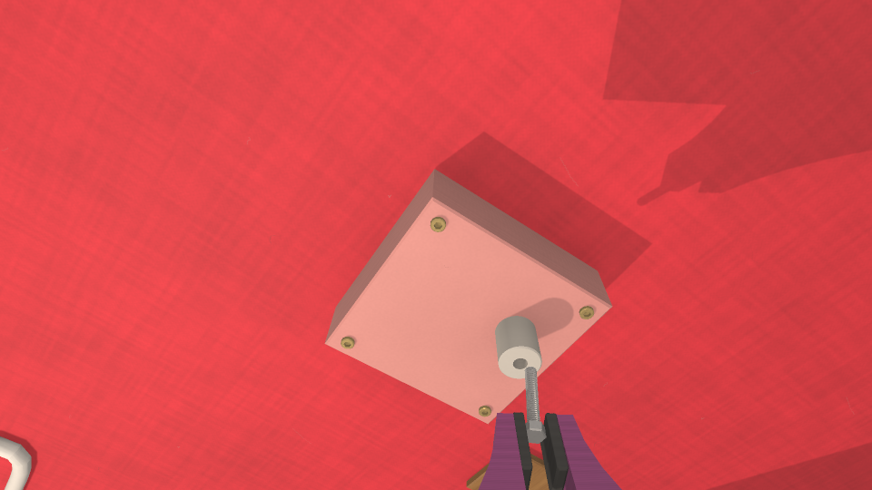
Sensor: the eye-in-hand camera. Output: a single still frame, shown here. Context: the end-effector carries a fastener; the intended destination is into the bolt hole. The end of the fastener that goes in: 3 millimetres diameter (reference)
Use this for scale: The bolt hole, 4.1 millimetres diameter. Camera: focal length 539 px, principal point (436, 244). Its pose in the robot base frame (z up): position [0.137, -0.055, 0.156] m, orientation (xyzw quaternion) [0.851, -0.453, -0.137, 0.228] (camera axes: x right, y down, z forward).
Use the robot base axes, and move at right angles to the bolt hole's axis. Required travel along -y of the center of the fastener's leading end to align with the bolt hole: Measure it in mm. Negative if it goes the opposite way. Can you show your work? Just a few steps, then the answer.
Move right ≈ -2.4 mm, along [0.71, -0.70, 0.00]
Move to the far side ≈ 9.3 mm, along [-0.70, -0.71, 0.00]
y: -2.4 × -0.7 + 9.3 × -0.71 = -4.9 mm
So: 4.9

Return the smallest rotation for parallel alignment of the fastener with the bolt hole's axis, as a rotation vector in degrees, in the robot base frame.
[4, 2, 0]

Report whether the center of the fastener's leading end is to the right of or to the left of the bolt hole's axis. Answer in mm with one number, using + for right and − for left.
2.4

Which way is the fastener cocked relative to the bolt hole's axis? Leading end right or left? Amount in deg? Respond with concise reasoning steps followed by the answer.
Leading end at (530, 370)
20 mm back along its center line: (534, 433)
If it were straight, that would be at (541, 434)
The difference has a component of 7.4 px left
At about 4.56 px/mm, that's 7.4 / 4.56 = 1.6 mm
Its back end leans asin(1.6 / 20) = 5° that way, so its leading end points right
So: right, 5°

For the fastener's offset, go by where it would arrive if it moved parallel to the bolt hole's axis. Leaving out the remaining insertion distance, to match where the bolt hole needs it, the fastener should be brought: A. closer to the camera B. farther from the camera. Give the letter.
B

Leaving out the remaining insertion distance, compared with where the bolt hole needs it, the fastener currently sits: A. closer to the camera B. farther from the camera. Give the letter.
A

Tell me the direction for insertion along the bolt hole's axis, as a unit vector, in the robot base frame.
[0.00, 0.00, -1.00]

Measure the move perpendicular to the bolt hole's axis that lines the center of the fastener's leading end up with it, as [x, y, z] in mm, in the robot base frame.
[-8.3, -4.9, 0.0]

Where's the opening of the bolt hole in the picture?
(520, 363)

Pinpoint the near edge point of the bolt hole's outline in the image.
(519, 358)

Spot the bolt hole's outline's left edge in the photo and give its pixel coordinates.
(513, 364)

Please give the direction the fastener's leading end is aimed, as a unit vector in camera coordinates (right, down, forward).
[0.11, -0.50, 0.86]

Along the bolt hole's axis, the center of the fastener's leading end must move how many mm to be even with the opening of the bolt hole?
12.6 mm

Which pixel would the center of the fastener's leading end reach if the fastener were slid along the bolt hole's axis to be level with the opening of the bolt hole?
(524, 337)
